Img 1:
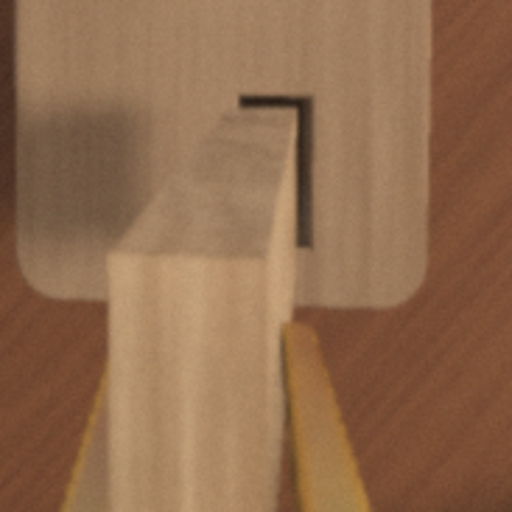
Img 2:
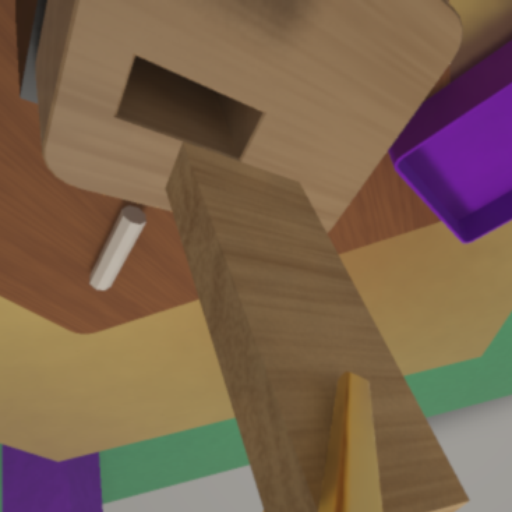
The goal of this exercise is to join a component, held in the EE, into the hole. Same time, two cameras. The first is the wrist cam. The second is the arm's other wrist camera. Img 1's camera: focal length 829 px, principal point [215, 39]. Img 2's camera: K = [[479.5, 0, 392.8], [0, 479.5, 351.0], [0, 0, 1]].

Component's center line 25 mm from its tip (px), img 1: [252, 222]
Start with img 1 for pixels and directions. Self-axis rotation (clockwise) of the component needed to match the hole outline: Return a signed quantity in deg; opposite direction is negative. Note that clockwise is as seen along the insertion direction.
0
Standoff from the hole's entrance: 32 mm
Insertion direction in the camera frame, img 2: [-0.38, -0.81, 0.45]
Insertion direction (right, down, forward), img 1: [0.06, -0.04, 1.00]
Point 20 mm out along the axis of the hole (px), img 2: [209, 159]
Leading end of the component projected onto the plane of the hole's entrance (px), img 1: [262, 157]
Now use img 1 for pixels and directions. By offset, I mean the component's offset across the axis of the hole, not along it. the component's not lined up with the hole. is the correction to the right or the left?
to the right
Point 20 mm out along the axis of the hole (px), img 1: [274, 192]
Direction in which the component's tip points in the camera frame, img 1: [0.12, -0.04, 0.99]
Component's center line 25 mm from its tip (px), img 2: [264, 250]
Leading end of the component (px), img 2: [236, 185]
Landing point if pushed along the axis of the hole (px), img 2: [209, 111]
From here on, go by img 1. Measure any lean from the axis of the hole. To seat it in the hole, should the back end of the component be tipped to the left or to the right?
right
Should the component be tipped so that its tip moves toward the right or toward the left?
Its tip should move toward the left.
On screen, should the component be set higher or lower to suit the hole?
lower
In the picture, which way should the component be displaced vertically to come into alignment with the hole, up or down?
Down
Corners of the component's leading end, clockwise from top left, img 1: [228, 107], [295, 109], [295, 269], [228, 266]
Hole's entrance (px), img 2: [194, 114]
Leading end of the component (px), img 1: [262, 188]
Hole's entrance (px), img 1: [273, 172]
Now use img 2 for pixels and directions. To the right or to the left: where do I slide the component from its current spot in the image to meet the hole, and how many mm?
To the left, 4 mm
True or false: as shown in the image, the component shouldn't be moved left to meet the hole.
False
